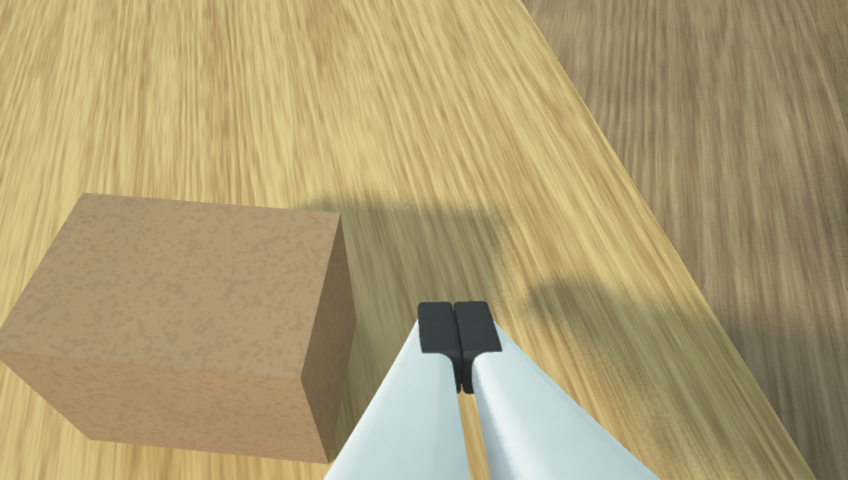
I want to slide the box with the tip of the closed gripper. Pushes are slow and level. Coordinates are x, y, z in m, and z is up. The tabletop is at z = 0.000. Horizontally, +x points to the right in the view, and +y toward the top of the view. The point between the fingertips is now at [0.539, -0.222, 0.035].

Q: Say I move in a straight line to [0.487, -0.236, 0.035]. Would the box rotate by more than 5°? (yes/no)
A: yes

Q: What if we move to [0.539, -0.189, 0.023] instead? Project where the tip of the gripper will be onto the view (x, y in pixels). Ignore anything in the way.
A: [447, 244]

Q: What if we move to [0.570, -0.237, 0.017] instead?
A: [571, 406]
